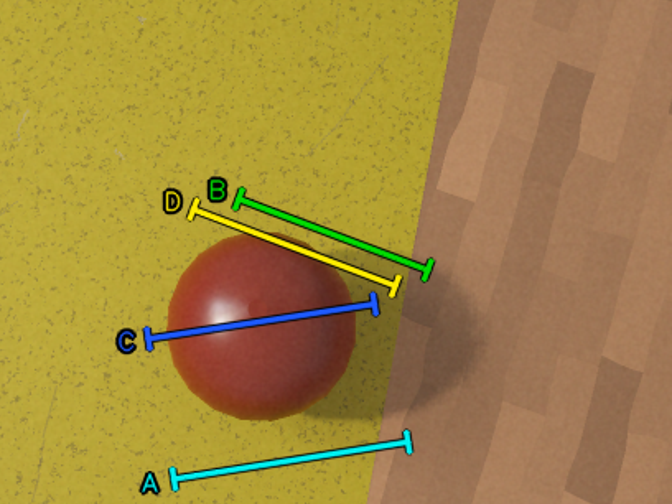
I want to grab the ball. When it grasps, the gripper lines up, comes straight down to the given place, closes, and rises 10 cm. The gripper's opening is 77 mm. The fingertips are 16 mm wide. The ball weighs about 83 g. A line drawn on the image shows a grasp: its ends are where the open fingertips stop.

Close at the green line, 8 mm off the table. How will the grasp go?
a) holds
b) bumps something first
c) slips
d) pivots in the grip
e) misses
e
